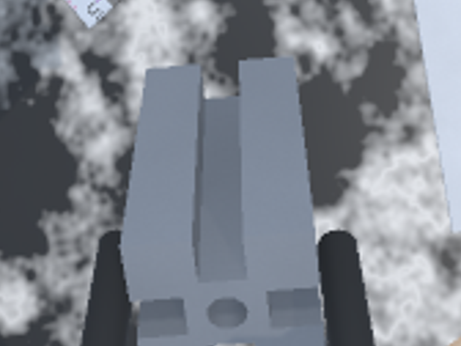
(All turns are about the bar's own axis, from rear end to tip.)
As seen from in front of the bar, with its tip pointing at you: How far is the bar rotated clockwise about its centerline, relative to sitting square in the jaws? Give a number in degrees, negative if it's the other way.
6
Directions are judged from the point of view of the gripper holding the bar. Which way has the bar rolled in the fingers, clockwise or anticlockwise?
anticlockwise
